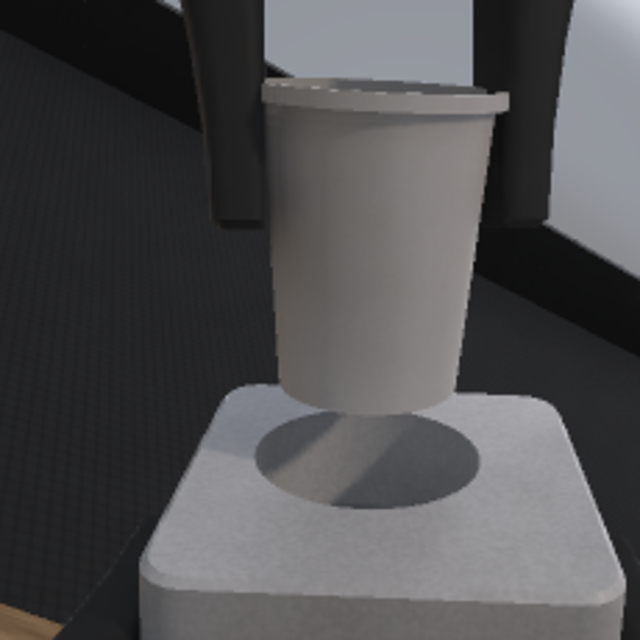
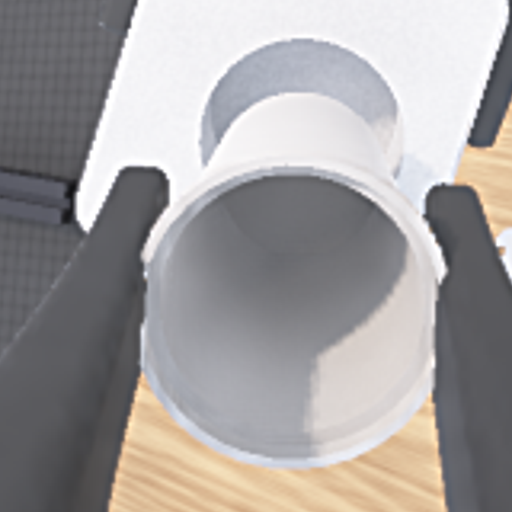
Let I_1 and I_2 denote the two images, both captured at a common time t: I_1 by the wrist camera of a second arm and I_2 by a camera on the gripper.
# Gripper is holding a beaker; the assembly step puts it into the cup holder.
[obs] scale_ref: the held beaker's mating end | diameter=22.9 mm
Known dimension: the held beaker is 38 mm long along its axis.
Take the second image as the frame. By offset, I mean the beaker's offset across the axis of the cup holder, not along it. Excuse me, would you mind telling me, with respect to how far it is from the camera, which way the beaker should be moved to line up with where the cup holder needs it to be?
Nearer the camera
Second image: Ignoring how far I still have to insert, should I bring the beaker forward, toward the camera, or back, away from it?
I should bring it forward.
